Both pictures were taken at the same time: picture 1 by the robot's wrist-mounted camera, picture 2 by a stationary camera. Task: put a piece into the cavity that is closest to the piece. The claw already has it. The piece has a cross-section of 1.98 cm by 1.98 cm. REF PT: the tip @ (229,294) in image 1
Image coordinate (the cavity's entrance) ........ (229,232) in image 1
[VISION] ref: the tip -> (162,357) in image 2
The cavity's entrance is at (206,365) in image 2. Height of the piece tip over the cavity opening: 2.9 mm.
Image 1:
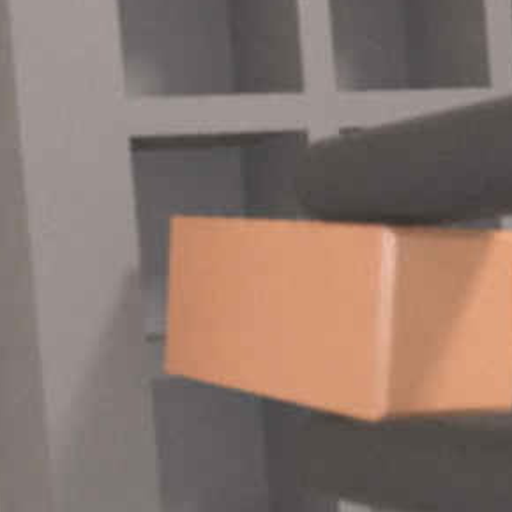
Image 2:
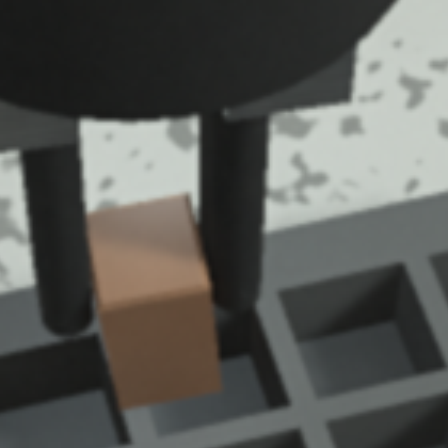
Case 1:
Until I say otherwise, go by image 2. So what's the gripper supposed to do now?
Swing the piece's tail end 4° right and 8° away from the camera, pivoting on its tip. Twist it 5° counterclockwise, as seen from its tail end. Move the piece 0.0084 m right. Then push it straight in.
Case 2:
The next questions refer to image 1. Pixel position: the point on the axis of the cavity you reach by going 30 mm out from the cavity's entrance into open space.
(346,217)
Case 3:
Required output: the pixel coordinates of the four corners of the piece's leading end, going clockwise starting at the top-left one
(173,223), (287,228), (281,360), (168,363)
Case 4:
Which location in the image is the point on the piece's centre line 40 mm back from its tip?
(434,321)
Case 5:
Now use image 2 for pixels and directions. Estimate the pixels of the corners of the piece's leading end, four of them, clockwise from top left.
(110,325), (199,308), (216,389), (125,407)
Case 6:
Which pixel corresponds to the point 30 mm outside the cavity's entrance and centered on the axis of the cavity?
(207,275)
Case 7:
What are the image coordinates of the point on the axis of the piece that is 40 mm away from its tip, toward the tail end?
(145,258)
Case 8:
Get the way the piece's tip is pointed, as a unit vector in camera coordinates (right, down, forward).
[0.09, 0.38, 0.92]
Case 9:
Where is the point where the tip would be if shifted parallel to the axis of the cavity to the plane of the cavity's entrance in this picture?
(162,365)
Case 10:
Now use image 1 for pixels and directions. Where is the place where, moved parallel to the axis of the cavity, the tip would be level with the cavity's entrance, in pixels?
(219,294)
